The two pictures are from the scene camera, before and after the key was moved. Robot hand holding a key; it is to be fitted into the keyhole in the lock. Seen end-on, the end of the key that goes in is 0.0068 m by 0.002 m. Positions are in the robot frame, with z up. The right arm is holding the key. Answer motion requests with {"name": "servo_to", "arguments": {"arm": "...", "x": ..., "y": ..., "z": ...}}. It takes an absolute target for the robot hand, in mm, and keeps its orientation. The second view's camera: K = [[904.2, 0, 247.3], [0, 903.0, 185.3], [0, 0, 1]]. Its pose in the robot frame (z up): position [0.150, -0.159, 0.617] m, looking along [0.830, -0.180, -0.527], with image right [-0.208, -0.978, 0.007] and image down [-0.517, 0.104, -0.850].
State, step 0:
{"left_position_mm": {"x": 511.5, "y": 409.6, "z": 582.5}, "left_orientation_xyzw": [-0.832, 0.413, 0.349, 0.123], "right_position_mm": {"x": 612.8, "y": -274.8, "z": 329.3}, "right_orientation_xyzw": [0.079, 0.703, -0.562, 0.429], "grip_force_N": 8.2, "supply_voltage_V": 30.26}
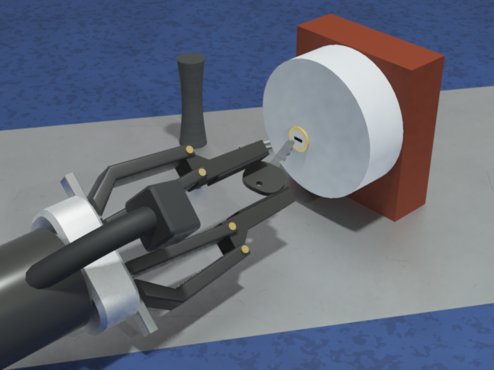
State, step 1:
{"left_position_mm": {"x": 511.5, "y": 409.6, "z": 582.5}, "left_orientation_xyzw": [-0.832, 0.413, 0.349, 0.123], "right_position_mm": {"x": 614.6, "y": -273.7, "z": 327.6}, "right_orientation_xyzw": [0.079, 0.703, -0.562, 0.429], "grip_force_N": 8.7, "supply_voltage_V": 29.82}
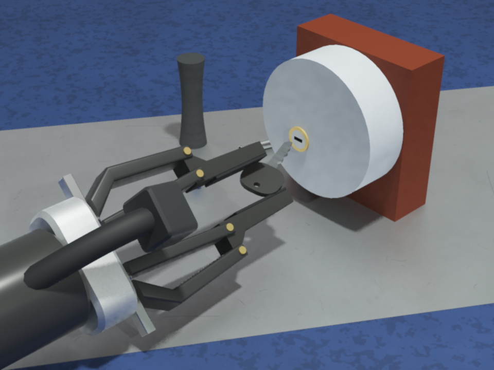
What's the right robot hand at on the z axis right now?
327.6
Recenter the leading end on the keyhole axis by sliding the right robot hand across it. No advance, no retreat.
{"name": "servo_to", "arguments": {"arm": "right", "x": 614.6, "y": -273.7, "z": 327.6}}
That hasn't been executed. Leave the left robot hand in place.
{"name": "servo_to", "arguments": {"arm": "left", "x": 511.5, "y": 409.6, "z": 582.5}}
